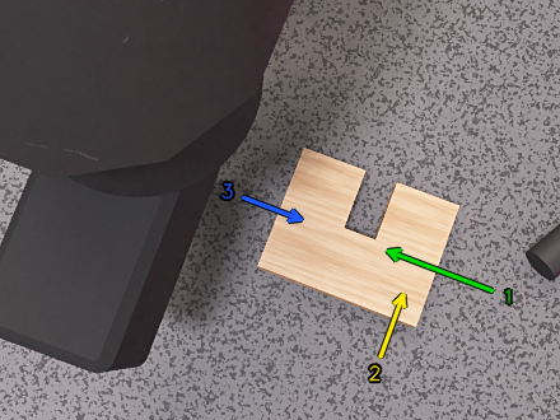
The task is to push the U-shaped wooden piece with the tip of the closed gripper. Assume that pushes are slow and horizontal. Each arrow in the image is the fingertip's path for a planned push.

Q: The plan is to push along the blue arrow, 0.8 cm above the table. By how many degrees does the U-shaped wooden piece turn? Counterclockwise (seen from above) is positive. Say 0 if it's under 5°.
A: 0
